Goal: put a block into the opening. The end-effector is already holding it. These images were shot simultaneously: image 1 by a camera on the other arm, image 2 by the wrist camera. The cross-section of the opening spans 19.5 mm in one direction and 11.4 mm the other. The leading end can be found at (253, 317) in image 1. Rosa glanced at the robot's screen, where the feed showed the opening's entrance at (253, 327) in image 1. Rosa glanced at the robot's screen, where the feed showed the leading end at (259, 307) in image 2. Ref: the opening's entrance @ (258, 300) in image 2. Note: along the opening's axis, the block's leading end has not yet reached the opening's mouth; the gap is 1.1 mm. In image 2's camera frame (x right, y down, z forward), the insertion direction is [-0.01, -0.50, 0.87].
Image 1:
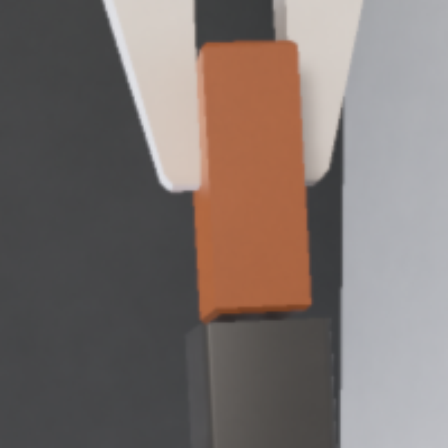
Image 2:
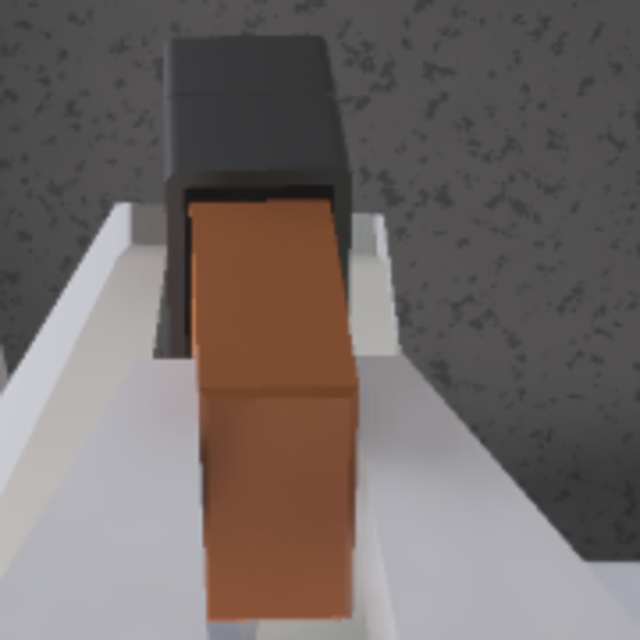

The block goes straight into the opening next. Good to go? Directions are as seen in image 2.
Yes. It's lined up and straight, so slide it straight in.
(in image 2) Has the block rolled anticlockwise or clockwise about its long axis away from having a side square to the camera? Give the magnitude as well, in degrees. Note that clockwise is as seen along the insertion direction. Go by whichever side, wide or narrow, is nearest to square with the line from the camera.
5° clockwise
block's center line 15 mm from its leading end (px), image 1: (246, 185)
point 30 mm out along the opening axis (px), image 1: (239, 61)
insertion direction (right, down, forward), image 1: [0.05, 1.00, 0.04]
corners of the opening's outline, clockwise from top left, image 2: (183, 187), (334, 184), (330, 408), (186, 410)
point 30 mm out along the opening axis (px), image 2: (278, 511)
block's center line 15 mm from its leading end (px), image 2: (268, 405)
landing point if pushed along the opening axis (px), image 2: (258, 300)
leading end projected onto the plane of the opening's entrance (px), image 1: (253, 327)
